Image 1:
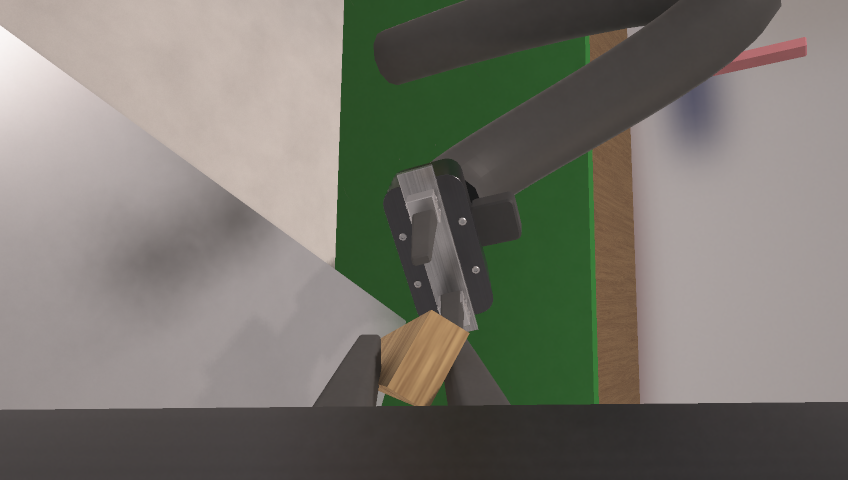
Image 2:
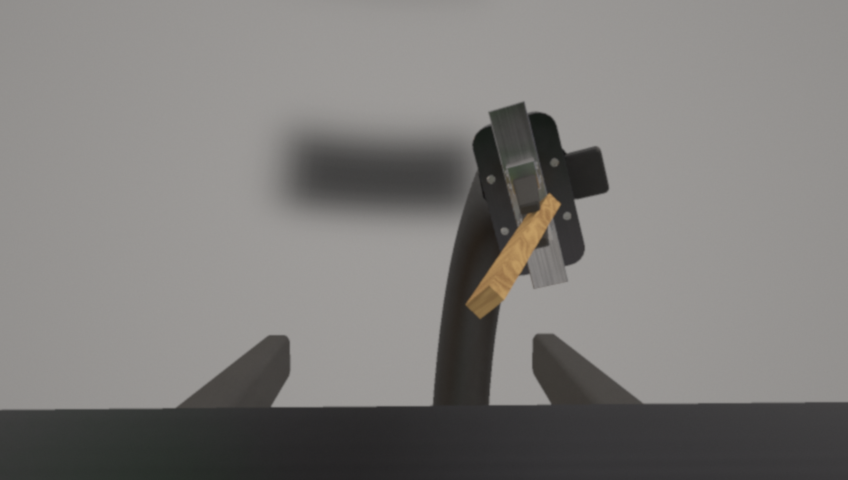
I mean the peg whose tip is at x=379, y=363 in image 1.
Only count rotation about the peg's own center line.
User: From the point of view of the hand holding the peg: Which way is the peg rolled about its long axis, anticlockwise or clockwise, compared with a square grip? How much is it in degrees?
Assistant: 31° clockwise

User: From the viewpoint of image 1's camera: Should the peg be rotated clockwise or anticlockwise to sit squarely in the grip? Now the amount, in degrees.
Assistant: 31° anticlockwise
